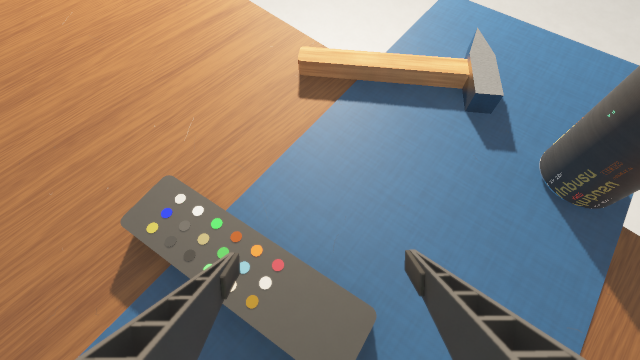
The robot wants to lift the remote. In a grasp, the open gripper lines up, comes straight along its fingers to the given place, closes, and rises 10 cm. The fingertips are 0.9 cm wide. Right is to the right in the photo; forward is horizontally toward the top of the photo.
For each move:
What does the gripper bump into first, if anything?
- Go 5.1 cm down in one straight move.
The remote
